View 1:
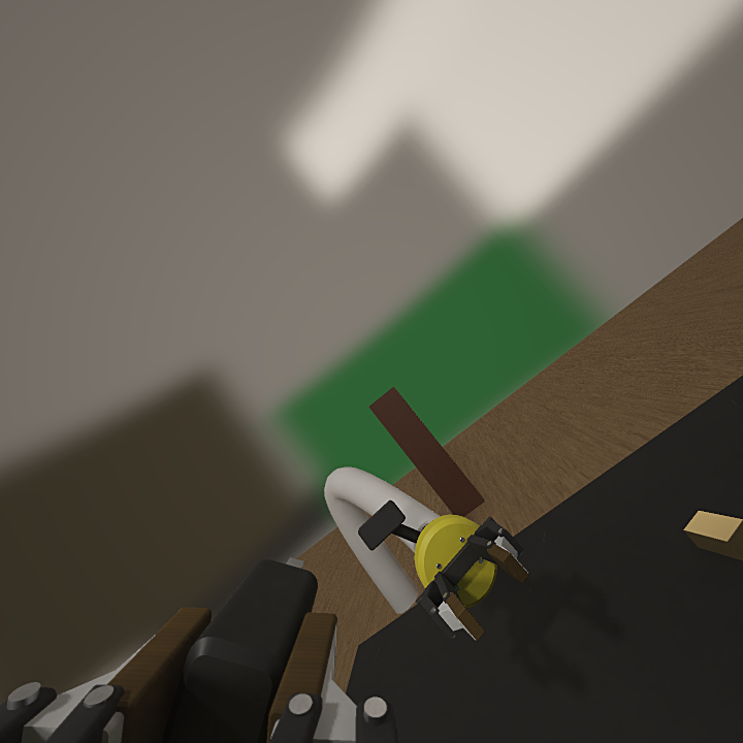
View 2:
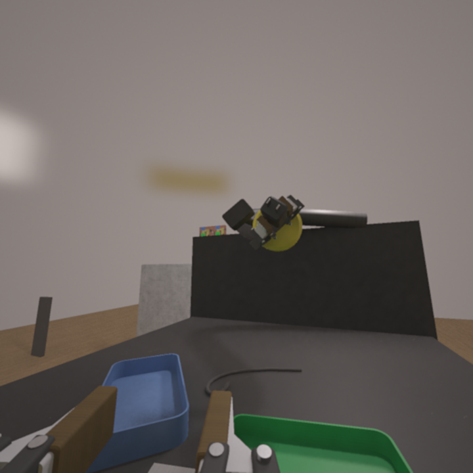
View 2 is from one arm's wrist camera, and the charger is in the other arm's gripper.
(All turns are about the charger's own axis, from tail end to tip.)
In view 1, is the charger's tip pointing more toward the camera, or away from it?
Away
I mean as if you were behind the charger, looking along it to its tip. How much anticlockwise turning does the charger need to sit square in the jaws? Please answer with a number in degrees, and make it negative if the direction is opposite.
+12
